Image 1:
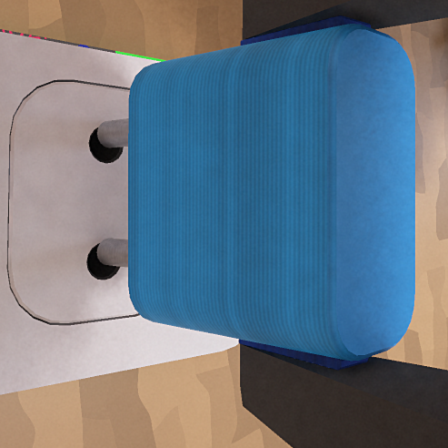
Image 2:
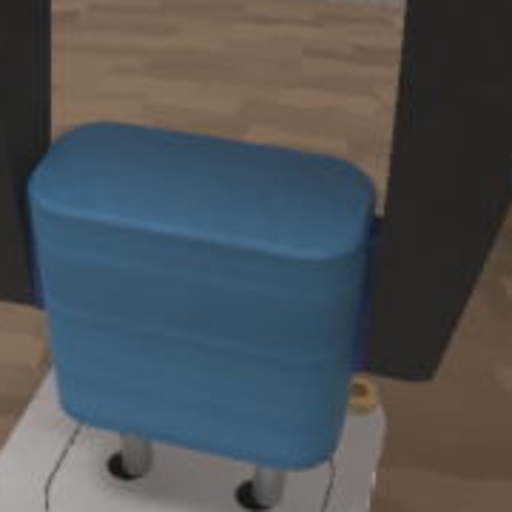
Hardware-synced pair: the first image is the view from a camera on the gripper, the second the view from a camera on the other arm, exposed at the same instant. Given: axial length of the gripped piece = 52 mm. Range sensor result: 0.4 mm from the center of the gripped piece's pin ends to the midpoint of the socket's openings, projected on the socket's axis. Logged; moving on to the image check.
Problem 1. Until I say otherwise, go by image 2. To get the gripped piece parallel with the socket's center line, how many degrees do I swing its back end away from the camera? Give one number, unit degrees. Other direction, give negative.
6

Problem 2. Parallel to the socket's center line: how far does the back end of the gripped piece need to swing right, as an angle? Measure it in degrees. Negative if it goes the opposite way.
1

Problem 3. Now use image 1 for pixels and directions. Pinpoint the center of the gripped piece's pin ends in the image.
(107, 192)

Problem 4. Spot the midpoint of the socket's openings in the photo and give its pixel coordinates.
(105, 202)

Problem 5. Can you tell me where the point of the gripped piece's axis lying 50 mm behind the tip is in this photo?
(363, 192)

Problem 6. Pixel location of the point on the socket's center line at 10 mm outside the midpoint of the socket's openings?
(137, 203)

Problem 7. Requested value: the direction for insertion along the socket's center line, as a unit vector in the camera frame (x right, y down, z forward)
[-0.71, -0.01, 0.71]

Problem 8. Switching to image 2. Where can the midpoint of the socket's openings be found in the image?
(191, 479)

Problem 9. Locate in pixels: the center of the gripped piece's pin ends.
(202, 480)

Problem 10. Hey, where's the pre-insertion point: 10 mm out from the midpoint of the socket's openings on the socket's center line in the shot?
(192, 429)

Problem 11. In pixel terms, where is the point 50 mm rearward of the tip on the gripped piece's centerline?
(202, 195)

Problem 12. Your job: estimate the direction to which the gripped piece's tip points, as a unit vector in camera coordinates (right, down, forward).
[0.06, 0.68, 0.74]

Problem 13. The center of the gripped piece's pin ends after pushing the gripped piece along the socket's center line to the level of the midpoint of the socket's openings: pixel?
(202, 482)

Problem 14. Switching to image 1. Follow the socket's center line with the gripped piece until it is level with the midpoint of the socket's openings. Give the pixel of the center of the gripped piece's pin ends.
(105, 192)
